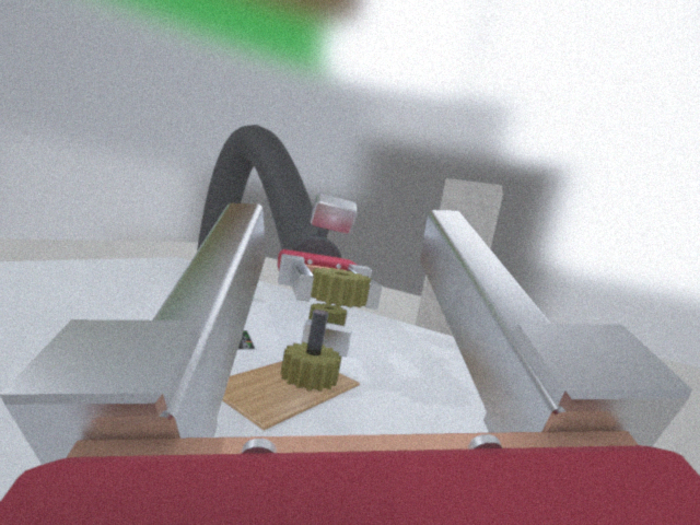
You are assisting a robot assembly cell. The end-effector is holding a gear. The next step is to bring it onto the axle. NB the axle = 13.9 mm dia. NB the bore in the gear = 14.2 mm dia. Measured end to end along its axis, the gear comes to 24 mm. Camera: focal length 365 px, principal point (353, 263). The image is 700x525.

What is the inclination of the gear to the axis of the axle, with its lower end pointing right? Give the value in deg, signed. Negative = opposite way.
0.3
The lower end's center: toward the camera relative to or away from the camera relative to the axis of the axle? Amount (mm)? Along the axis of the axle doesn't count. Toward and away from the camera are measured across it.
Hard to tell from this view: somewhere between 1.0 mm toward and 15.0 mm away. A closer look or another angle would help.
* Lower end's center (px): (337, 299)
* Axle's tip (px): (320, 312)
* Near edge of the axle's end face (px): (320, 314)
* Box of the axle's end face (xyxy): [313, 309, 328, 314]
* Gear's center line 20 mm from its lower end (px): (341, 278)
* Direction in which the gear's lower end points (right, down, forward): [-0.18, 0.98, 0.12]
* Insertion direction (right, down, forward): [-0.18, 0.98, 0.12]
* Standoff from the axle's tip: 13.6 mm
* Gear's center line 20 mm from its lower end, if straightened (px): (341, 278)
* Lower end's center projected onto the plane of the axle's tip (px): (335, 313)
